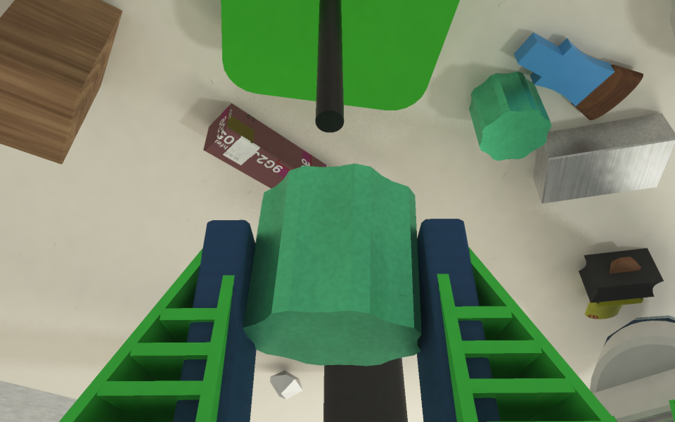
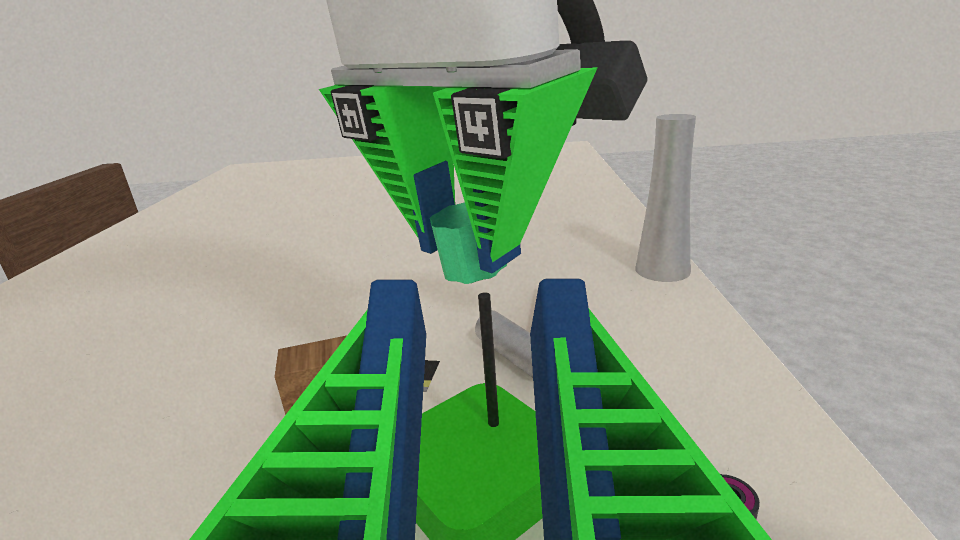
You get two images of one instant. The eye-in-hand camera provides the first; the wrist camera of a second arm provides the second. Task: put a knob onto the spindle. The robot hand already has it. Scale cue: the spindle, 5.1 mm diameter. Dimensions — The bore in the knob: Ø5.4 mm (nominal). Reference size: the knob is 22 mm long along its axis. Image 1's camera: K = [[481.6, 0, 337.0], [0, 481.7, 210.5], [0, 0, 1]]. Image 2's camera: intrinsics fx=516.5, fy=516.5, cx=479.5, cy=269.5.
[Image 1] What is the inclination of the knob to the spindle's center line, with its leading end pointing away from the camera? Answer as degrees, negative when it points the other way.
-6.6
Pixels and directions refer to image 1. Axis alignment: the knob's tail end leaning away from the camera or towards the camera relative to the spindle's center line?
Away
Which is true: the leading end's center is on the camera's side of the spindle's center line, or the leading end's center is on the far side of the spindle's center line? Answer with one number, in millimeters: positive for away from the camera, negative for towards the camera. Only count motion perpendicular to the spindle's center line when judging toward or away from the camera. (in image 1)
5.7
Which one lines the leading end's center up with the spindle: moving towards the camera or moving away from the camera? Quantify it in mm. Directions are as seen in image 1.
Towards, 5.7 mm
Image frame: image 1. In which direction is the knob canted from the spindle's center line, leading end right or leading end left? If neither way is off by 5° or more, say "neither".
neither
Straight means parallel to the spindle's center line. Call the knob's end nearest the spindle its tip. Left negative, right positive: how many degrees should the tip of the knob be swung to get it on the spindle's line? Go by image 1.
-3.1°
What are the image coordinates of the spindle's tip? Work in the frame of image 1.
x=329, y=121
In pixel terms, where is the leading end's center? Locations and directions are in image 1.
x=339, y=209
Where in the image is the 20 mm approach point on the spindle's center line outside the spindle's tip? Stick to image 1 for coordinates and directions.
x=329, y=208
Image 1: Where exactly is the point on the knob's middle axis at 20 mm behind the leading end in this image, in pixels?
x=333, y=325
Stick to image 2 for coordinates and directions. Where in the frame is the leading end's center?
x=474, y=267
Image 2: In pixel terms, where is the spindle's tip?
x=484, y=295
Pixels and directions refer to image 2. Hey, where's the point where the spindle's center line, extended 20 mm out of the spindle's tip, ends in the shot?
x=480, y=250
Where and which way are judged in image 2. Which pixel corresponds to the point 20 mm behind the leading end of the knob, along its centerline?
x=464, y=220
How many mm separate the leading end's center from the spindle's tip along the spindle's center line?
15.4 mm
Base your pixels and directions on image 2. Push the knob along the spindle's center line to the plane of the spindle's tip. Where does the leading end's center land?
x=477, y=302
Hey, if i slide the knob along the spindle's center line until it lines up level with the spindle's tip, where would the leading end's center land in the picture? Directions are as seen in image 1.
x=339, y=145
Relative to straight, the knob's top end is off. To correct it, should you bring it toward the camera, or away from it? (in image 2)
away
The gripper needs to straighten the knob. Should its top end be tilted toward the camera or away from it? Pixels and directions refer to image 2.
away
